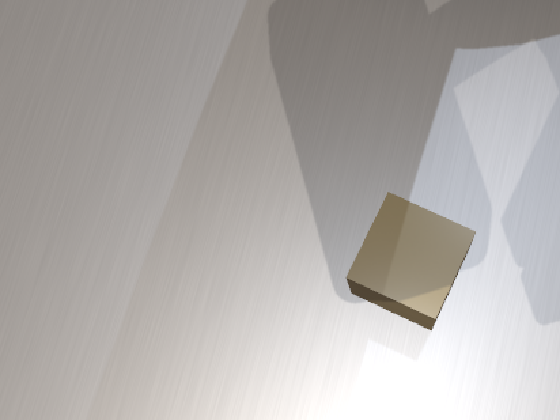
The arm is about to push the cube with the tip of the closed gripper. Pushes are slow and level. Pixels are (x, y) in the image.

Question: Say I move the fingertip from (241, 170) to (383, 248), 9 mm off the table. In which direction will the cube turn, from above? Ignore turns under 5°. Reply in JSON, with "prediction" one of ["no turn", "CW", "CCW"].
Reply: {"prediction": "no turn"}

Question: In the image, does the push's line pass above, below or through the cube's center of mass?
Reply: Through it

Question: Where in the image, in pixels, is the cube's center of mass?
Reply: (410, 264)

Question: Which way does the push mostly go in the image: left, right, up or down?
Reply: right
